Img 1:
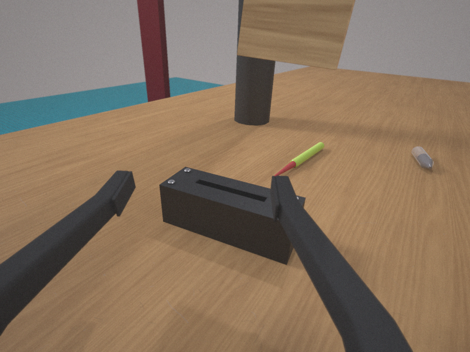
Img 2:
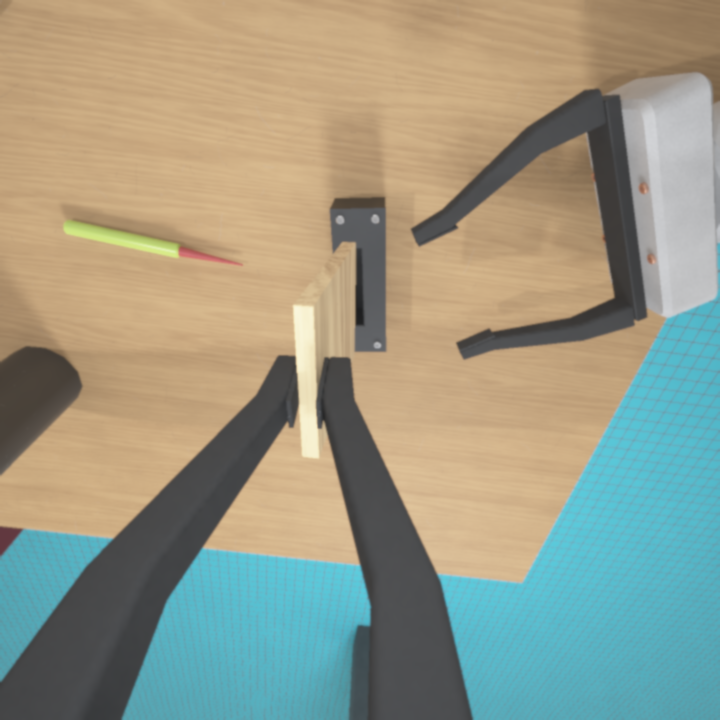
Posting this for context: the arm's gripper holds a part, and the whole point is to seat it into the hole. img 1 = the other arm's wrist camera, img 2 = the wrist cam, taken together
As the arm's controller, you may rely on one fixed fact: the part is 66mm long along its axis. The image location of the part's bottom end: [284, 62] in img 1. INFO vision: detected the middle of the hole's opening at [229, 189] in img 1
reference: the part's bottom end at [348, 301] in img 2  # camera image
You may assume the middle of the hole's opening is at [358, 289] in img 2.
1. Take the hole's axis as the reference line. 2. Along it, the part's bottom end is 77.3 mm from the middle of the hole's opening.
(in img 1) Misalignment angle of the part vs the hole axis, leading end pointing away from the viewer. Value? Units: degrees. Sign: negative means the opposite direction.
-4
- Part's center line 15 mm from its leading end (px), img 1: [291, 26]
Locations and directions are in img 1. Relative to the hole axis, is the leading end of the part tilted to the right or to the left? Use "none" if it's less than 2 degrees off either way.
Left
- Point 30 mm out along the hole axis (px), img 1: [231, 145]
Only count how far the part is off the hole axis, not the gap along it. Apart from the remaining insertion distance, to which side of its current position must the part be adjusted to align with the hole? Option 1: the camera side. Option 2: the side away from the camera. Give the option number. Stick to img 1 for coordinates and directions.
2
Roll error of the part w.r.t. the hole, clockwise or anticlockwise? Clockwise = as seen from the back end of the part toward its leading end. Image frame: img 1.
Clockwise
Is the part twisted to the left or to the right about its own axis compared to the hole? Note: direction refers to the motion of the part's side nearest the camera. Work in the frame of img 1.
Left
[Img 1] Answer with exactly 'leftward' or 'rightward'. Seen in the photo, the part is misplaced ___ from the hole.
rightward
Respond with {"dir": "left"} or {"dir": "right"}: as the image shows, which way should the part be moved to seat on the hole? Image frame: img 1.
{"dir": "left"}
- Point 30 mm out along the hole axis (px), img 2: [355, 311]
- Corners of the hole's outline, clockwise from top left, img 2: [351, 248], [361, 248], [364, 325], [355, 326]
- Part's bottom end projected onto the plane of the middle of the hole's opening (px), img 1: [268, 200]
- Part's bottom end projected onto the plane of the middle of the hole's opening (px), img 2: [358, 245]
